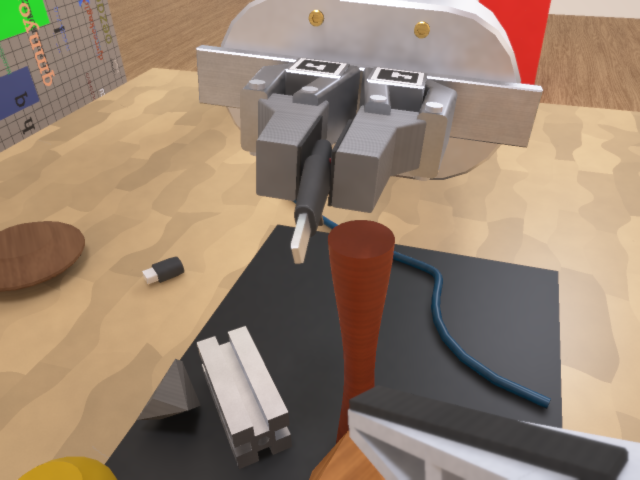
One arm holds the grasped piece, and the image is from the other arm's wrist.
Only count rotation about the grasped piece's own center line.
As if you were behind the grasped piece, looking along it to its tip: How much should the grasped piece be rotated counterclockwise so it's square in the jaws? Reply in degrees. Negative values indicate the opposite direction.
13
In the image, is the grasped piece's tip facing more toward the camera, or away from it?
Toward
